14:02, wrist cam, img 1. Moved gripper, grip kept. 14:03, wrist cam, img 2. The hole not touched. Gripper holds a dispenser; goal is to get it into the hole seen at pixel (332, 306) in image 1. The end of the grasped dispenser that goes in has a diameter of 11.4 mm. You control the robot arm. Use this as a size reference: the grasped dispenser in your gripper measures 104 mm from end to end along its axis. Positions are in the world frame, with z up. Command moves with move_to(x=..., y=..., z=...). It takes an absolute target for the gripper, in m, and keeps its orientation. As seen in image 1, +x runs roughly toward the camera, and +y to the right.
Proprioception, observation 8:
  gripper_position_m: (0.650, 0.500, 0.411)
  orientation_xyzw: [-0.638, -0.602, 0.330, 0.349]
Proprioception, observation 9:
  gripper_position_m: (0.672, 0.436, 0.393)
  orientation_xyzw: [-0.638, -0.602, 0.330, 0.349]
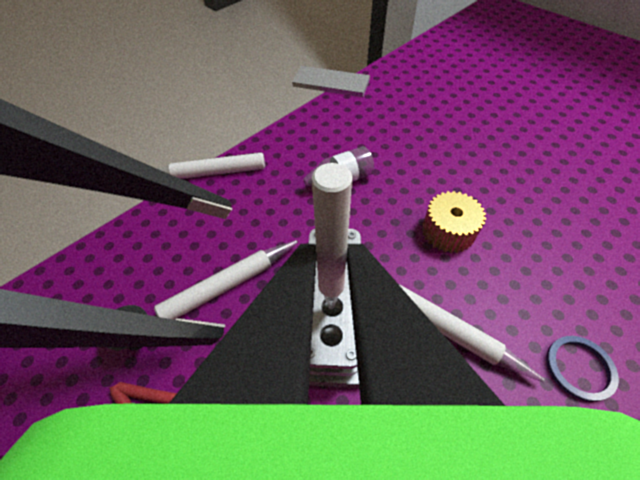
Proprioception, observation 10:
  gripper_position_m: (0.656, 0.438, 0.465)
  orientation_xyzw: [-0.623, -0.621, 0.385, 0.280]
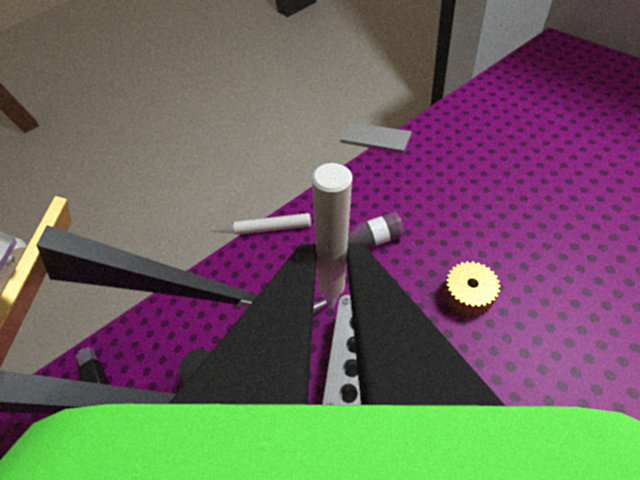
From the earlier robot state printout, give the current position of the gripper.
(0.656, 0.438, 0.465)
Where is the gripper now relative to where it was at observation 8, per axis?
(0.006, -0.062, 0.054)
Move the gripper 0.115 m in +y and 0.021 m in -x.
move_to(x=0.635, y=0.553, z=0.465)
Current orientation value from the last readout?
[-0.623, -0.621, 0.385, 0.280]
